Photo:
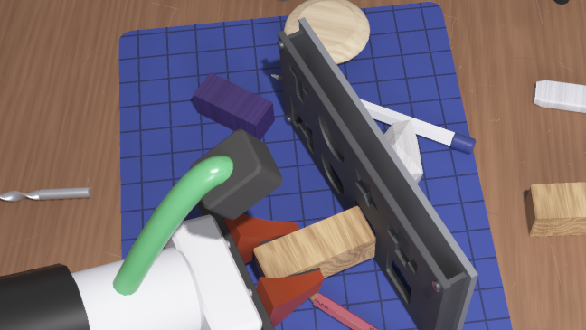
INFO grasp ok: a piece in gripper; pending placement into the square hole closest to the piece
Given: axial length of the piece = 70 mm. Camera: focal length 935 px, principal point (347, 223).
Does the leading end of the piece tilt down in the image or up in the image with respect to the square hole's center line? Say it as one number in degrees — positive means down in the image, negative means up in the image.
3
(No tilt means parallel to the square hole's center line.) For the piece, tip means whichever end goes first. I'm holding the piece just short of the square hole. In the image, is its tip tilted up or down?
Down
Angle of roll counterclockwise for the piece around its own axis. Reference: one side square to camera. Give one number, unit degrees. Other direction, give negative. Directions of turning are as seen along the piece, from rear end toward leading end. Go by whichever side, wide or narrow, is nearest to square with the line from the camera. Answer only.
25
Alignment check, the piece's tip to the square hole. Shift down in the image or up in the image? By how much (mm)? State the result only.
up, 4.2 mm
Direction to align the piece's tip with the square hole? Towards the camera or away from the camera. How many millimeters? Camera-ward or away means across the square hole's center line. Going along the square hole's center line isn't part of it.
Can't tell exactly from this view: probably between 5.0 mm towards and 6.0 mm away. I'd look again from closer, or from another side.
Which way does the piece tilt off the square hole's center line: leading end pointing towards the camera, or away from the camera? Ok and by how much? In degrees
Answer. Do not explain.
towards, 1°
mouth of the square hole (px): (364, 224)
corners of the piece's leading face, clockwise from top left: (359, 207), (375, 237), (374, 254), (358, 224)
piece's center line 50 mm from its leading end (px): (292, 262)
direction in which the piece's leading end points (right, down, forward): [0.91, -0.38, 0.20]
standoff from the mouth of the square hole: 0.9 mm
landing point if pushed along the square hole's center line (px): (368, 230)
